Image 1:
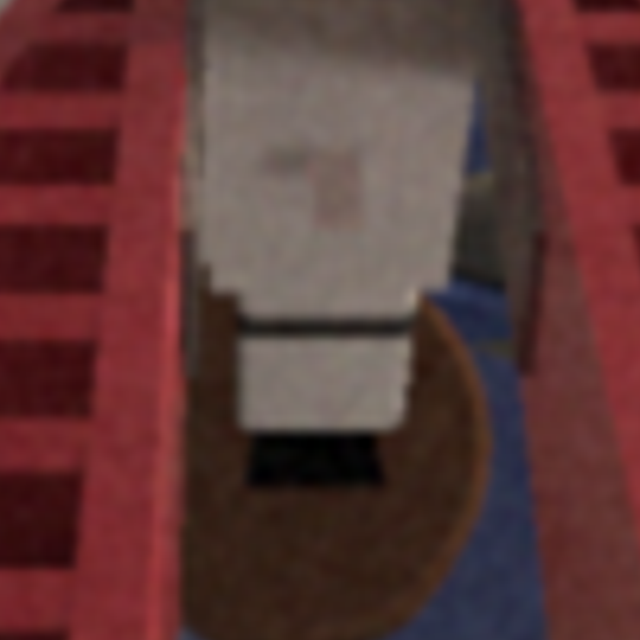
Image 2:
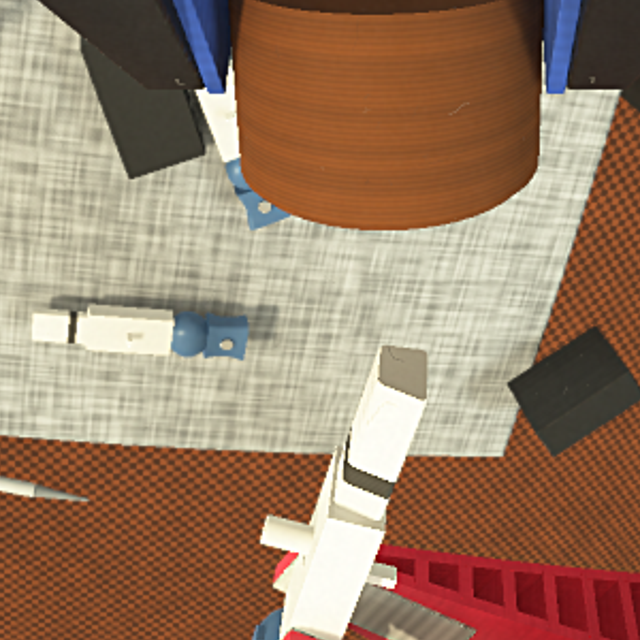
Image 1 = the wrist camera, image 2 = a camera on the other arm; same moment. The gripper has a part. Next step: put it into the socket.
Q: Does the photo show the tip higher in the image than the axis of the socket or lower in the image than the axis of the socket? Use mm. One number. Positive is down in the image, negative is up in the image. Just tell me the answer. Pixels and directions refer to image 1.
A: 0
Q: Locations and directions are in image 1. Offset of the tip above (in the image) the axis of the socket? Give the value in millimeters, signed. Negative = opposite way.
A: 0
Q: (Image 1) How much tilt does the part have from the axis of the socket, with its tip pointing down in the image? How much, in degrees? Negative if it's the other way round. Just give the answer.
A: 17.8
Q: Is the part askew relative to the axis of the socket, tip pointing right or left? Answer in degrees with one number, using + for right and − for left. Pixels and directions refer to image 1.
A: -1.2
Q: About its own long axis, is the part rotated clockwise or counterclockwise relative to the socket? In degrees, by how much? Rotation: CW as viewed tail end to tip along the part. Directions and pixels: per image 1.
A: 0.0°
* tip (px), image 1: [318, 389]
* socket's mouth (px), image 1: [314, 448]
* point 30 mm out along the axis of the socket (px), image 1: [317, 378]
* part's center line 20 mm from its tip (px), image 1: [327, 238]
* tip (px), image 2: [403, 369]
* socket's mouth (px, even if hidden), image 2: [397, 172]
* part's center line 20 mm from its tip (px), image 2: [359, 489]
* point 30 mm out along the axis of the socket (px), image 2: [403, 394]
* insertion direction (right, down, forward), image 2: [0.00, -0.92, -0.39]
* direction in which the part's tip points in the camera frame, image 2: [0.31, -0.88, -0.35]
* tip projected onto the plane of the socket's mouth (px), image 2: [398, 173]
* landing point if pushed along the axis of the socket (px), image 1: [315, 449]
